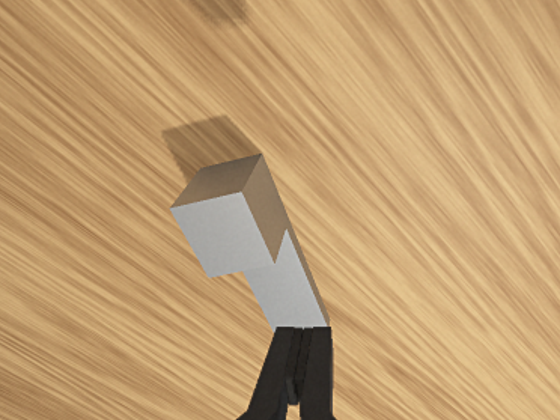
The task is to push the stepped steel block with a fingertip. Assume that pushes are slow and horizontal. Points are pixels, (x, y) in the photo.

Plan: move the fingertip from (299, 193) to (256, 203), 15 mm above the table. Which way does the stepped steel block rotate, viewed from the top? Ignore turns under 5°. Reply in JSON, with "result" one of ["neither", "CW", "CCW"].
{"result": "CCW"}
